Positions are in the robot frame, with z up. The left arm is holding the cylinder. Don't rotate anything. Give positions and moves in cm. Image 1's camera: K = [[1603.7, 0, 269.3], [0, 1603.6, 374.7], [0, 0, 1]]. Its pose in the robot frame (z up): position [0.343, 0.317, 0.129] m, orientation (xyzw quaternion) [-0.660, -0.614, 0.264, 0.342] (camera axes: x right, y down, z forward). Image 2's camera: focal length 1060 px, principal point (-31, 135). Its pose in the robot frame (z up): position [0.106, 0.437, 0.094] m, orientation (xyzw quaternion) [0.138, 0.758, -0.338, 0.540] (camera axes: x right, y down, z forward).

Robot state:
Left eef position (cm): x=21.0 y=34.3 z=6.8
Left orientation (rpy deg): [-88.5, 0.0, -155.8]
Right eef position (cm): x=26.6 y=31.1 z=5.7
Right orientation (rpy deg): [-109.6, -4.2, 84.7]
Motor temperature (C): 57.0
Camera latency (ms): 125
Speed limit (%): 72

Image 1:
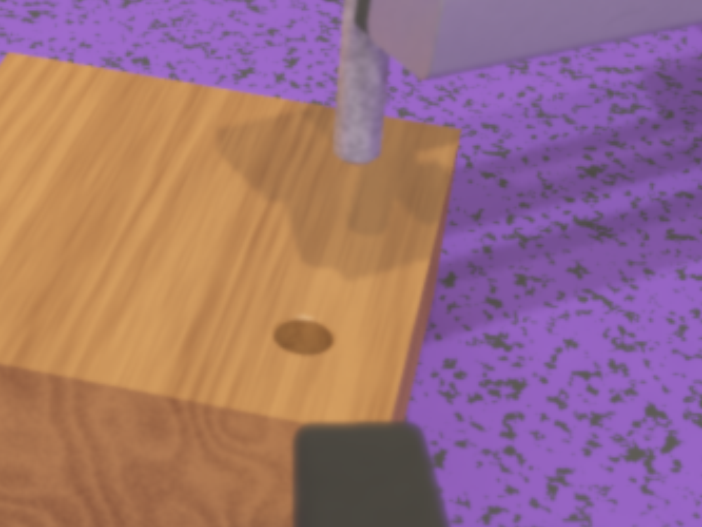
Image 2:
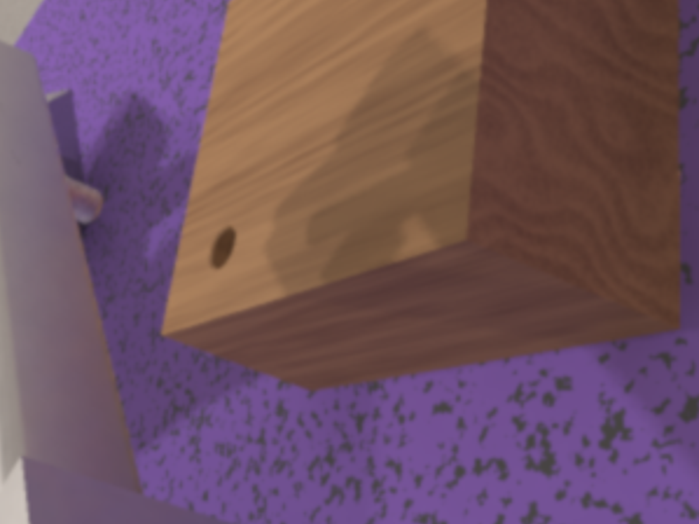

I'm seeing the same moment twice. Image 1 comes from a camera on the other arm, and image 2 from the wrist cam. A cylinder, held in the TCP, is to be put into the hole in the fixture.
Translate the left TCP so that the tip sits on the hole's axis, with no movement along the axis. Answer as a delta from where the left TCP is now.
x=0.2 y=-0.4 z=0.0
